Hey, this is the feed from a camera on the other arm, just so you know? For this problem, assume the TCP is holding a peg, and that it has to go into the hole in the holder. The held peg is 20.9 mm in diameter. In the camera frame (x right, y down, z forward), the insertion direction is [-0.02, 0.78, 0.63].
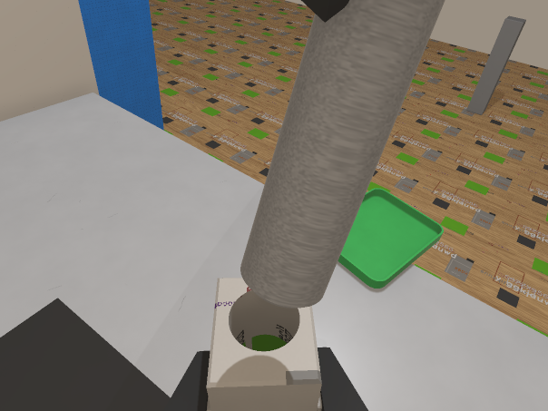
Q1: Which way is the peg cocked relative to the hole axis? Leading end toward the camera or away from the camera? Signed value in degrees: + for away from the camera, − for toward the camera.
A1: -16
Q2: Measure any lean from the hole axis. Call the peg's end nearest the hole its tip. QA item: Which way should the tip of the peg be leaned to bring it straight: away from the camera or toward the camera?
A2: The tip should be leaned 16° away from the camera.
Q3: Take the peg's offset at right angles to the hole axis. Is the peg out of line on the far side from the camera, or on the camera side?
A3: On the camera side, 7.5 mm.
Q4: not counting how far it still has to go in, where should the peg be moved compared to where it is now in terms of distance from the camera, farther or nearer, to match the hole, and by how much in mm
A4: farther, 7.5 mm
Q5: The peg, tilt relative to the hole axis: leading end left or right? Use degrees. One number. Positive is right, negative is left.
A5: -15
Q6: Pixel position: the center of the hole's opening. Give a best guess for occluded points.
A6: (264, 317)
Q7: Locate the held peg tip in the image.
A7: (280, 283)
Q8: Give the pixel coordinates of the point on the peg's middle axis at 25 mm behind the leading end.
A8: (312, 191)
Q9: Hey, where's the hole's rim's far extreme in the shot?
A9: (265, 287)
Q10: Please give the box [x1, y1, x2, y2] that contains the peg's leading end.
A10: [246, 262, 314, 308]
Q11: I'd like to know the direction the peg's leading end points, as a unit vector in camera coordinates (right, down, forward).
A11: [-0.28, 0.88, 0.38]
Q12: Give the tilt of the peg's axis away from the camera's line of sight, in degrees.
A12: 55
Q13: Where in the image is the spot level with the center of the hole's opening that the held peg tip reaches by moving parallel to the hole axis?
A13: (278, 340)
